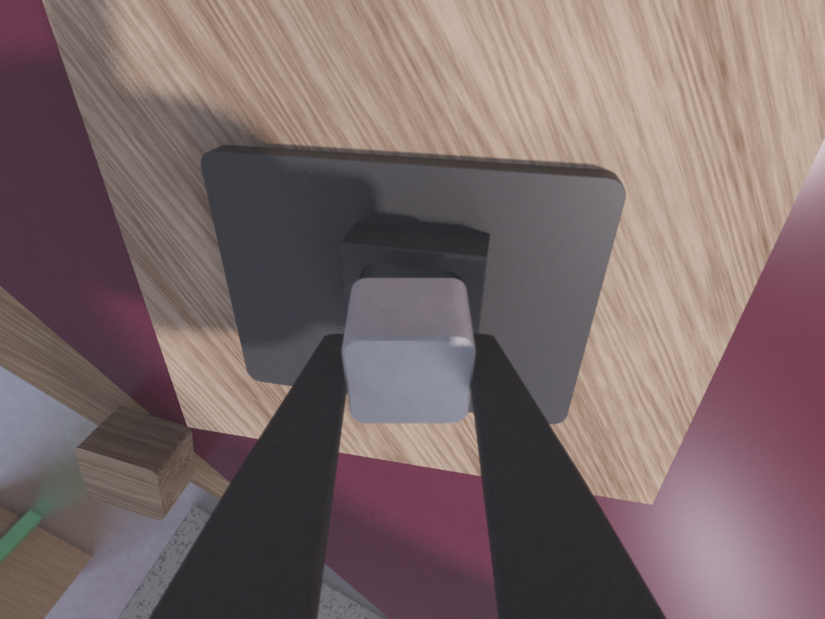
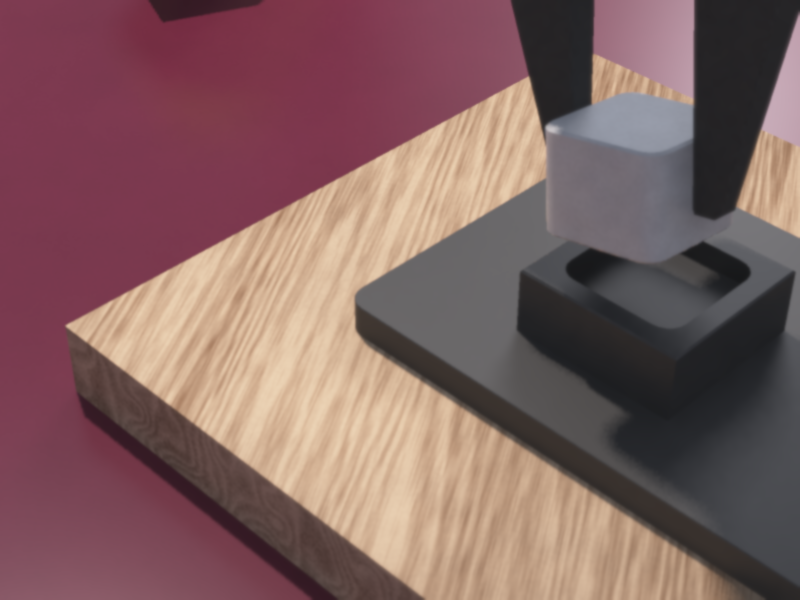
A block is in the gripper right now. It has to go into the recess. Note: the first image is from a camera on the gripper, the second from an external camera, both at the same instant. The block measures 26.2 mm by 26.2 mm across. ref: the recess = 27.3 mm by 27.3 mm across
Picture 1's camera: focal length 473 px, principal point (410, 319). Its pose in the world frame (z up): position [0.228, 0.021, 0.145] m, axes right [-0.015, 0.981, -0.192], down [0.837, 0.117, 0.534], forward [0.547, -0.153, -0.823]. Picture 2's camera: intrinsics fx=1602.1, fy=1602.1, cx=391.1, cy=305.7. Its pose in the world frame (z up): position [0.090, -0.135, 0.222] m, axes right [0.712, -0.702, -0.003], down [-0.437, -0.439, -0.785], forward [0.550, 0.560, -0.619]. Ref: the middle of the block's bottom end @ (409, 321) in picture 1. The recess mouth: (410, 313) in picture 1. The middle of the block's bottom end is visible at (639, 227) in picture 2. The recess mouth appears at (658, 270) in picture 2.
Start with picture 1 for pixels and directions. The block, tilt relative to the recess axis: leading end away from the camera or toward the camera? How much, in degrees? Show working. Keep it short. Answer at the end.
Leading end at (409, 321)
20 mm back along its center line: (408, 383)
If it were straight, that would be at (390, 373)
The difference has a component of 4.5 px away from the camera
At about 3.64 px/mm, that's 4.5 / 3.64 = 1.2 mm
Its rear end leans asin(1.2 / 20) = 3° that way, so its leading end points toward the camera
=> Toward, 3°

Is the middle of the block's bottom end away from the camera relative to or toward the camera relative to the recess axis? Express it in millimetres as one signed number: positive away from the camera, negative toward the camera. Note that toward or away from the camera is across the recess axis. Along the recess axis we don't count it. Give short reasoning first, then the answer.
Picture 1: leading end at (409, 321), recess at (410, 313)
Picture 2: leading end at (639, 227), recess at (658, 270)
Let g be the gap along the axis, d the offset away from picture 1's camera, and s the offset to the right in picture 1
s ≈ 0.4 mm
In picture 1 it looks 1.9 mm out along the axis: 0.56 g + 0.83 d = 1.9
In picture 2 it looks 7.3 mm out along the axis: 0.8 g + 0.38 d + 0.45 s = 7.3
Solving: g = 11.5 mm, d = -5.5 mm
=> -5.5

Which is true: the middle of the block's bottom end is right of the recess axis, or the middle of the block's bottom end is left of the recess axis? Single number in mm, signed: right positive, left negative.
0.4

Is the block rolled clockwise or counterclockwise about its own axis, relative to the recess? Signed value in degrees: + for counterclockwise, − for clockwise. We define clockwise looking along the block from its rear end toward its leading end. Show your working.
Across its leading end, its midline runs from (357, 321) to (461, 321)
Matched to the recess, that would run from (357, 321) to (461, 321)
So it's rolled about 0°
=> 0

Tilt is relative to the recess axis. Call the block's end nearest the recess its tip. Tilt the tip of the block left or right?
Right

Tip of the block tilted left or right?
Left

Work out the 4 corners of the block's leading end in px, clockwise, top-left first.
(352, 278), (465, 278), (457, 358), (360, 358)

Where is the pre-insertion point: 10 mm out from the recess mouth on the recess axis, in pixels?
(402, 334)

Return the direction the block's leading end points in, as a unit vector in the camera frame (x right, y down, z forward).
[0.00, -0.64, 0.77]

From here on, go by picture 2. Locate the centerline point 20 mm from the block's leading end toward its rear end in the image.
(640, 123)

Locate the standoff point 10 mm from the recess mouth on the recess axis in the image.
(663, 226)

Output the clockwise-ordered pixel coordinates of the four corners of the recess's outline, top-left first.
(555, 269), (645, 211), (760, 270), (671, 334)

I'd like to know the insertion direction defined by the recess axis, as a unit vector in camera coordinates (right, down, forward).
[0.00, 0.79, 0.62]

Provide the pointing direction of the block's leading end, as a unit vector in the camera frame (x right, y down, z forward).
[0.05, 0.90, 0.43]

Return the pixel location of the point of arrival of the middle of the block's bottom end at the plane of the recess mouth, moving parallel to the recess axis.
(633, 277)

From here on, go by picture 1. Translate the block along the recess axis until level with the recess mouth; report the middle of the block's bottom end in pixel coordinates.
(417, 298)
